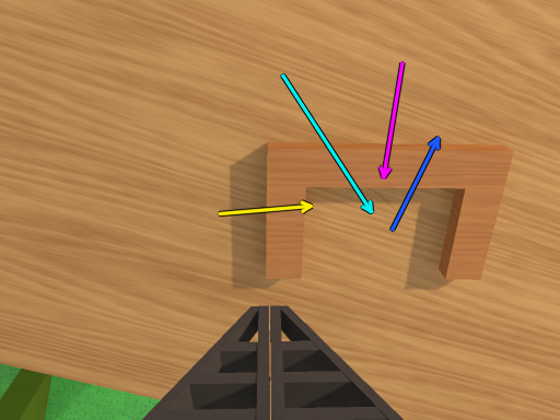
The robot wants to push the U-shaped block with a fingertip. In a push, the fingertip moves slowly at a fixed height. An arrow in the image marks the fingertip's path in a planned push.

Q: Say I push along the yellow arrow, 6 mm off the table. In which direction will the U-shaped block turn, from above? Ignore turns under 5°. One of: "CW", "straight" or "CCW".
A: straight
